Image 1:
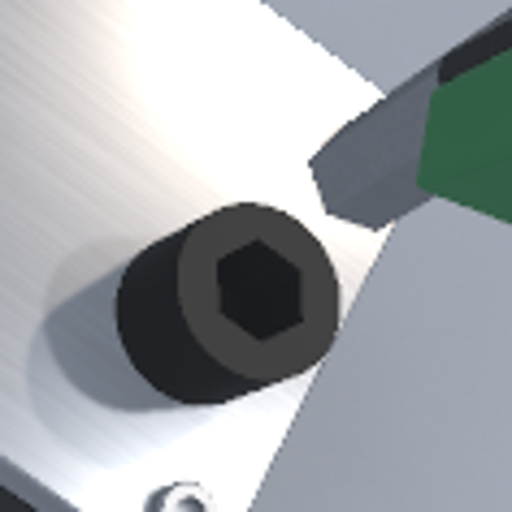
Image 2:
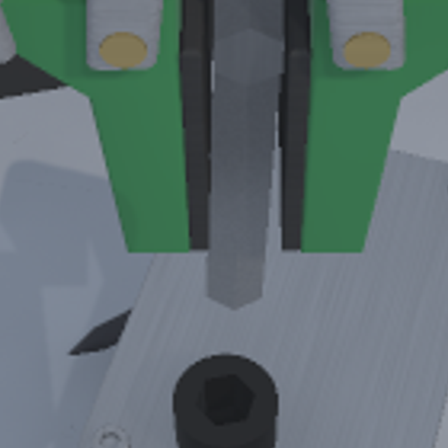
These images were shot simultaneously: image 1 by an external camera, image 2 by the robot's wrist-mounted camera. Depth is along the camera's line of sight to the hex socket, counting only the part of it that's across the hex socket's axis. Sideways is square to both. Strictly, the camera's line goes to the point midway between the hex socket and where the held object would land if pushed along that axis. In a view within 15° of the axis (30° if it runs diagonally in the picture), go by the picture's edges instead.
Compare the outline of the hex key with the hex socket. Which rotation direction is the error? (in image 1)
Counterclockwise
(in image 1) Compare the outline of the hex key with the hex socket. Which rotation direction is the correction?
Clockwise
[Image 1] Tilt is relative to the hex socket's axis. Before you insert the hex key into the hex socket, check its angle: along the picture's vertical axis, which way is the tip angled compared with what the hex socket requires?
Down
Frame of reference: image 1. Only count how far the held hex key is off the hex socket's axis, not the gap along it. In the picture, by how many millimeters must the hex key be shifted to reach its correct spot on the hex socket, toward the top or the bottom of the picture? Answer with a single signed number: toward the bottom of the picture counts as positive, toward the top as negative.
+4.8 mm
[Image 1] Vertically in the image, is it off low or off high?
High
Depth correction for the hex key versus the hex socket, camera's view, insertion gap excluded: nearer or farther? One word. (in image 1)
farther
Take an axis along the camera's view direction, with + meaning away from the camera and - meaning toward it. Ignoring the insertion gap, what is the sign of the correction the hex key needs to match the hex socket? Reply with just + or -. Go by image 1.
+
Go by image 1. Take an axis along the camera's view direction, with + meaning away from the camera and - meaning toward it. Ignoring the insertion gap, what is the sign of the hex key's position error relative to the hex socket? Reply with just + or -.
-
